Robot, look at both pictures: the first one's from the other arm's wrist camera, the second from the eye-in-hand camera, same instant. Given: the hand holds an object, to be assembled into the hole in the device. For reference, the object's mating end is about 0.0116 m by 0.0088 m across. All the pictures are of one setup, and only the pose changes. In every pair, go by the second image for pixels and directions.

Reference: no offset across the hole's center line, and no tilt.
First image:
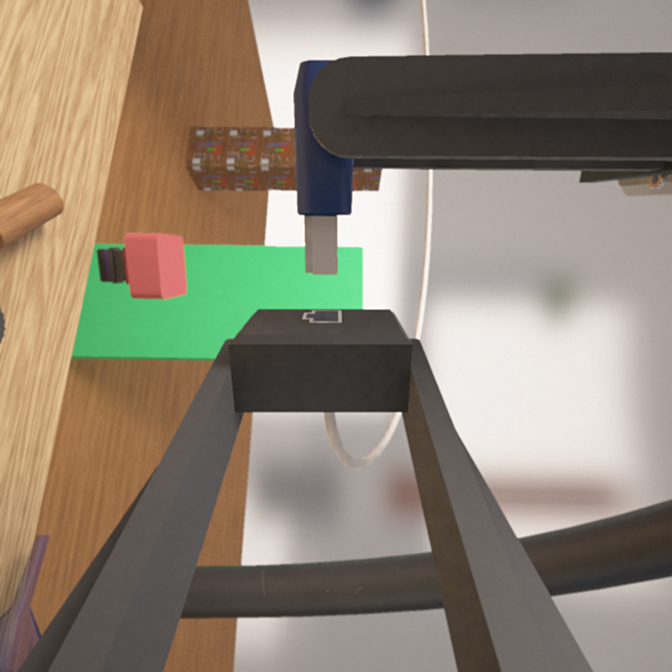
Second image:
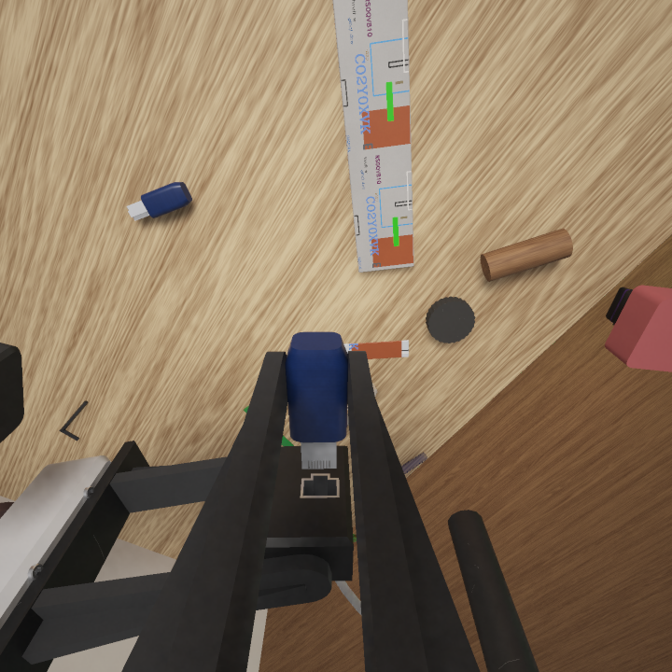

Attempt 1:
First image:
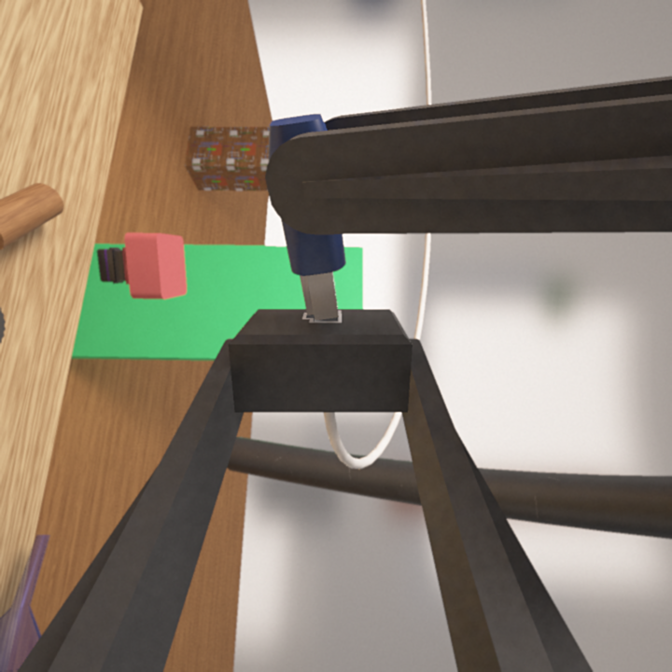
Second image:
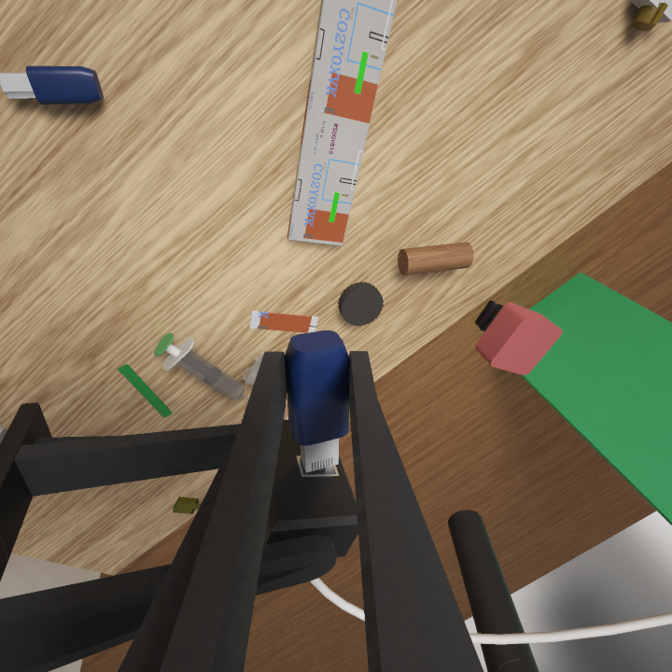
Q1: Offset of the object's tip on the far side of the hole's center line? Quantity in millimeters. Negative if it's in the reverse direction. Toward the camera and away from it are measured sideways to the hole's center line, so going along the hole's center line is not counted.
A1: 0
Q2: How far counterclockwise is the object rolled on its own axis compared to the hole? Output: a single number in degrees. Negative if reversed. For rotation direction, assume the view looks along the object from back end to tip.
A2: 2
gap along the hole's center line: 2 mm

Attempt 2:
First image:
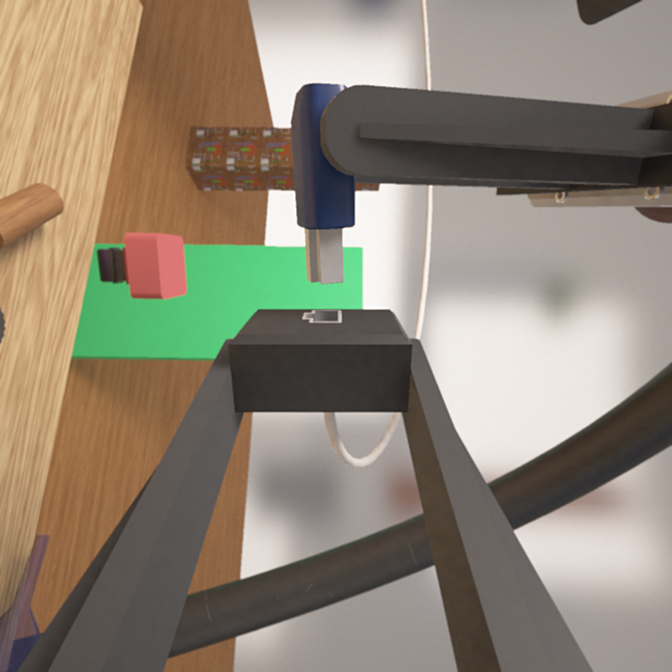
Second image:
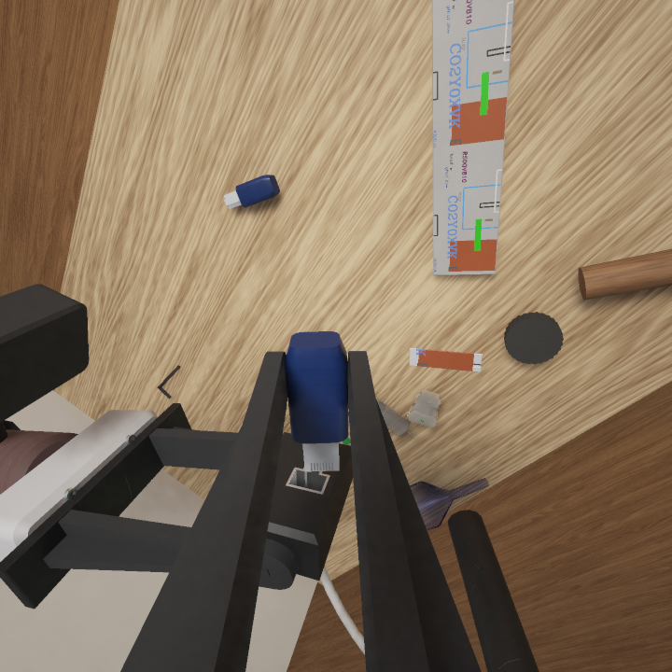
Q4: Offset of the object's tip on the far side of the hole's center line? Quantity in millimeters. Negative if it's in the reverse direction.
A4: -2
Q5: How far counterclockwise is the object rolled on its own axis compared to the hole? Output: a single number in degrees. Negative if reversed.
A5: 17
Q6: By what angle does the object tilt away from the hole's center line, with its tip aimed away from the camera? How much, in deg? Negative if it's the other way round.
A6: -2
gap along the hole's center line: 10 mm

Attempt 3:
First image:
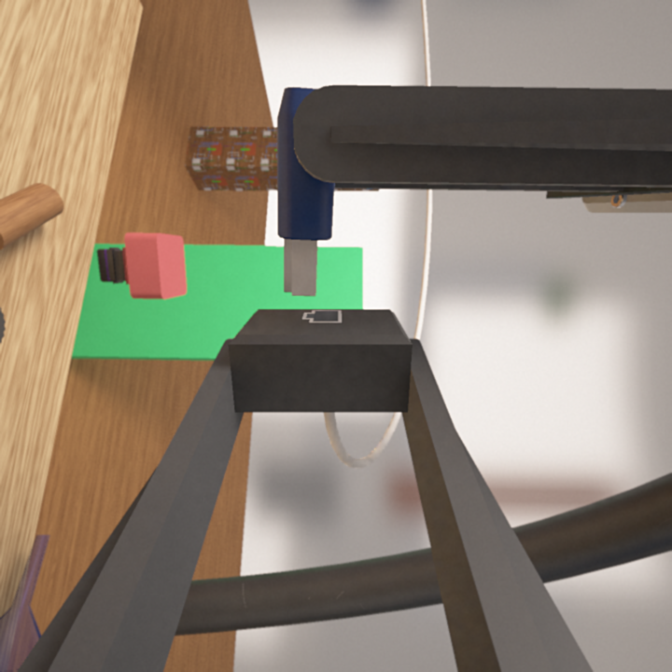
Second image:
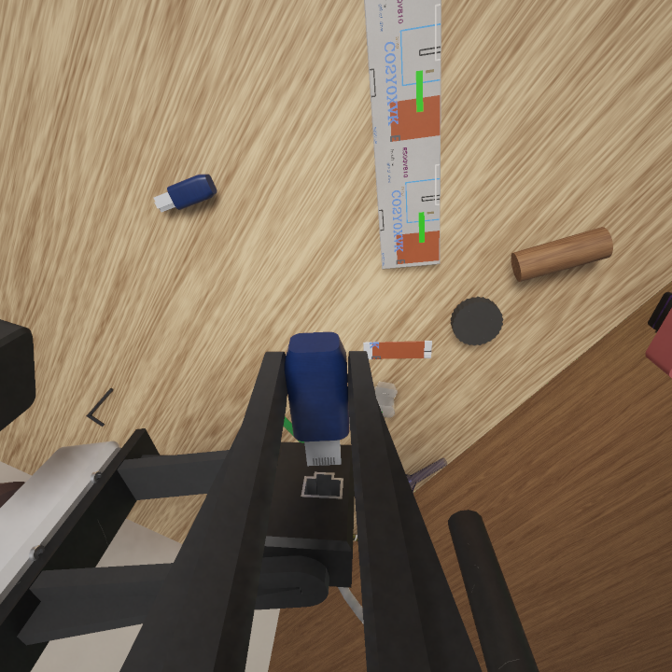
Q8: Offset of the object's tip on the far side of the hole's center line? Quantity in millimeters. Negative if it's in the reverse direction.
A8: 6
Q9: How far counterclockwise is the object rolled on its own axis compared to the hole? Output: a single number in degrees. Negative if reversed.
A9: 5
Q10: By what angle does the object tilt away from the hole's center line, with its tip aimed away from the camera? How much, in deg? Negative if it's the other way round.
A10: 3
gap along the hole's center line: 7 mm
